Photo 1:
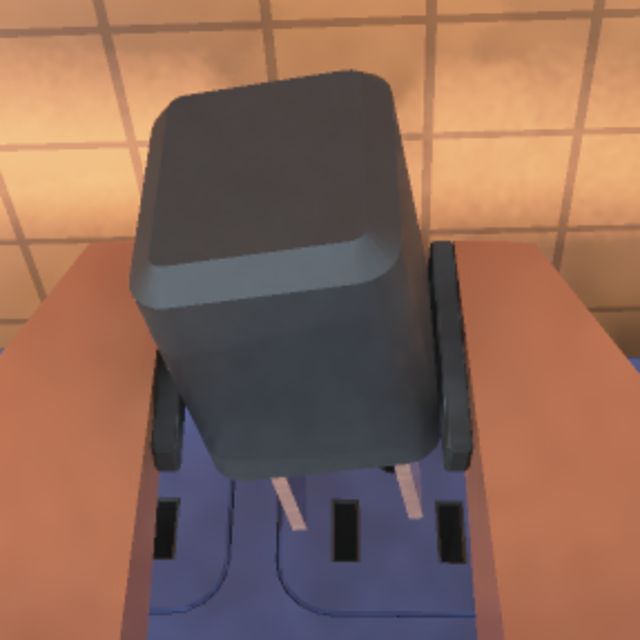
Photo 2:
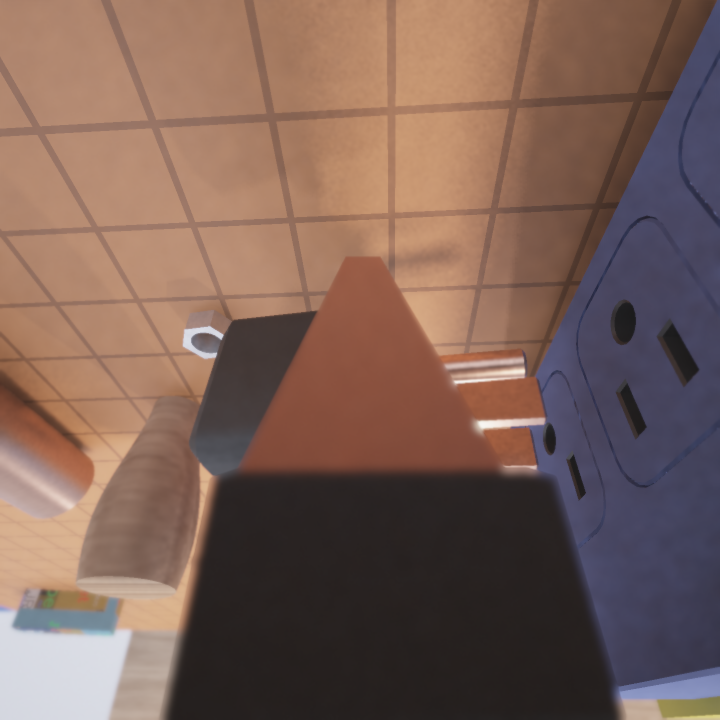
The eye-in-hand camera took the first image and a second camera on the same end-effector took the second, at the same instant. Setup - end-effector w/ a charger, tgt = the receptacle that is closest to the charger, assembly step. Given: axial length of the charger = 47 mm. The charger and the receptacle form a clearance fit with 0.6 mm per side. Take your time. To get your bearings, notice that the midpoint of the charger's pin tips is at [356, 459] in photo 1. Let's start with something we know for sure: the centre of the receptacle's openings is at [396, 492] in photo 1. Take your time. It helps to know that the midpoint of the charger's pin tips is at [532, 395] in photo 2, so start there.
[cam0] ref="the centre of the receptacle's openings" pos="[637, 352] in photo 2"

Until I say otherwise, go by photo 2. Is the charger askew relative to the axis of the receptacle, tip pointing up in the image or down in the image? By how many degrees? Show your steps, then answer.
Tip at [532, 395]
30 mm back along its center line: [331, 409]
If it were straight, that would be at [324, 395]
The difference has a component of 16.0 px down in the image
At about 6.66 px/mm, that's 16.0 / 6.66 = 2.4 mm
Its rear end leans asin(2.4 / 30) = 5° that way, so its tip points up in the image
So: Up, 5°
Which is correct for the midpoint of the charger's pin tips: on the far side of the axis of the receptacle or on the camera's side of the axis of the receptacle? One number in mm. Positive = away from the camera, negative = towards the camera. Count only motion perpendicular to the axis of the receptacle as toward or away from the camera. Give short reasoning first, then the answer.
Photo 2: tip at [532, 395], receptacle at [637, 352]
Photo 1: tip at [356, 459], receptacle at [396, 492]
Let g be the gap along the axis, d the offset away from photo 2's camera, and s the offset downward in photo 2
s ≈ 6.0 mm
In photo 2 it looks 13.1 mm out along the axis: 0.86 g + 0.51 d - 0.02 s = 13.1
In photo 1 it looks -4.9 mm across the axis (right is positive): -0.87 d - 0.49 s = -4.9
Solving: g = 14.0 mm, d = 2.3 mm
So: +2.3
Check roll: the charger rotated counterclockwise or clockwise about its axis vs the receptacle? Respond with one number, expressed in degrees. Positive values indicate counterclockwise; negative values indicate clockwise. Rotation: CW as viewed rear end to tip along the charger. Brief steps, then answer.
Across its tip, its midline runs from [522, 352] to [543, 445]
Matched to the receptacle, that would run from [522, 351] to [542, 446]
So it's rolled about 1° counterclockwise
So: +1
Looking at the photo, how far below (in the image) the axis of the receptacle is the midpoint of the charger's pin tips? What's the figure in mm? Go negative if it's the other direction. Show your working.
Tip at [532, 395], receptacle at [637, 352]
Gap along the axis ≈ 14.0 mm
Pushed straight in, it lands at [629, 395]
Its miss has a component of 42.3 px down in the image
Scale that way ≈ 7.03 px/mm
Offset = 42.3 / 7.03 = 6.0 mm
So: +6.0
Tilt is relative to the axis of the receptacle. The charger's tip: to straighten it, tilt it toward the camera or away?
Away, by 11°.
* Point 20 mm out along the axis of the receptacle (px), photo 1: [406, 405]
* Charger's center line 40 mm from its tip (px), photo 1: [278, 217]
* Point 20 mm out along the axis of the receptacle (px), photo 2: [494, 353]
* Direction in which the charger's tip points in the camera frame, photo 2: [0.98, -0.09, -0.19]
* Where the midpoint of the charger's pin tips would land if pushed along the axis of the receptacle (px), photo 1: [353, 517]
